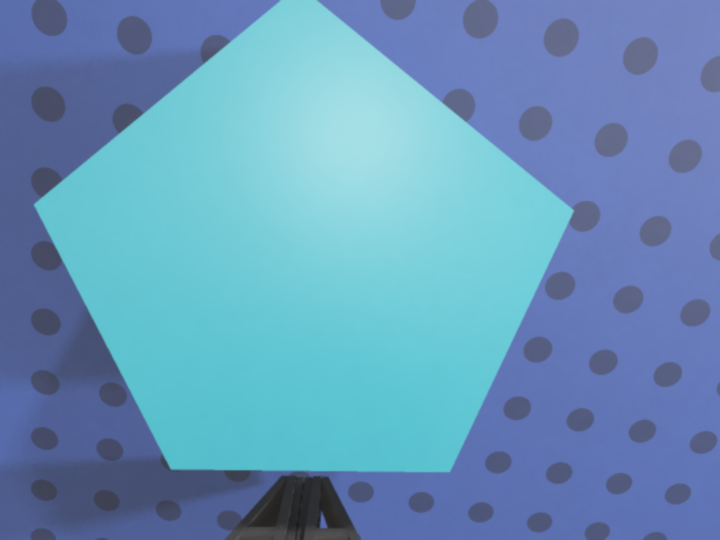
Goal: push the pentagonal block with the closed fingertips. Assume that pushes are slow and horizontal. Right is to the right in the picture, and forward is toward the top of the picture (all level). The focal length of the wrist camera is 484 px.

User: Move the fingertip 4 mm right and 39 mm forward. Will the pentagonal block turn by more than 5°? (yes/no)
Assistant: no

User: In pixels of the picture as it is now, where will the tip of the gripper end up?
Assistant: [318, 317]

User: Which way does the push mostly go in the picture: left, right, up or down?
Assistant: up
